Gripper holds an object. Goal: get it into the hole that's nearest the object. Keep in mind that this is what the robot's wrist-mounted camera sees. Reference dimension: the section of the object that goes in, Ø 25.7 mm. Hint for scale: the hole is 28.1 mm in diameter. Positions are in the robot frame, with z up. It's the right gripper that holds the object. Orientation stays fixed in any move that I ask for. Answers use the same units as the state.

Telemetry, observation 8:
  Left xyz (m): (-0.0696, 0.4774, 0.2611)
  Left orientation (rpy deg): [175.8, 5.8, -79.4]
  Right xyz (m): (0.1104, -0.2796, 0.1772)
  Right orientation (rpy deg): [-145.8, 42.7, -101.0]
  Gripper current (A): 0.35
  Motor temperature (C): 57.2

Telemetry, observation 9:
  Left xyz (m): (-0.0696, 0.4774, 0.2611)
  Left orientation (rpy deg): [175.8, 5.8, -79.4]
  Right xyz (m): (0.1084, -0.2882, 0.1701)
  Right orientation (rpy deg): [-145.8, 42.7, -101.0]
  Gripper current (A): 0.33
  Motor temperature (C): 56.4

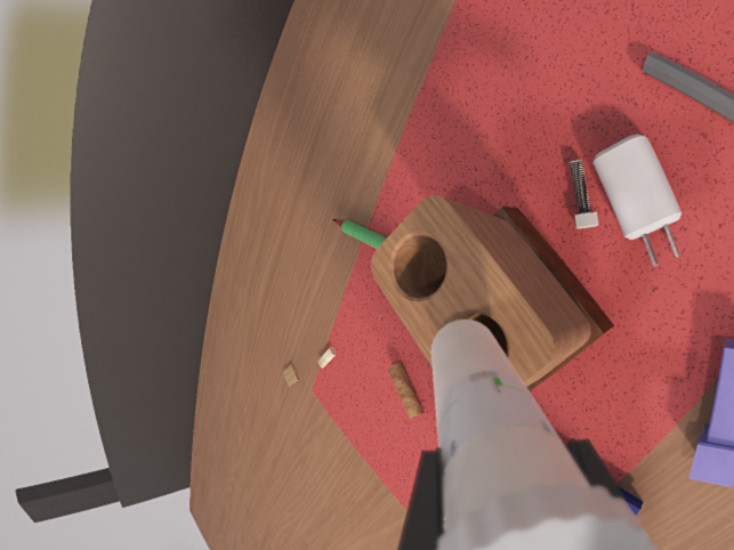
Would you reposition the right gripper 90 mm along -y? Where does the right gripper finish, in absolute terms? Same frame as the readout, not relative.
(0.1084, -0.3782, 0.1701)
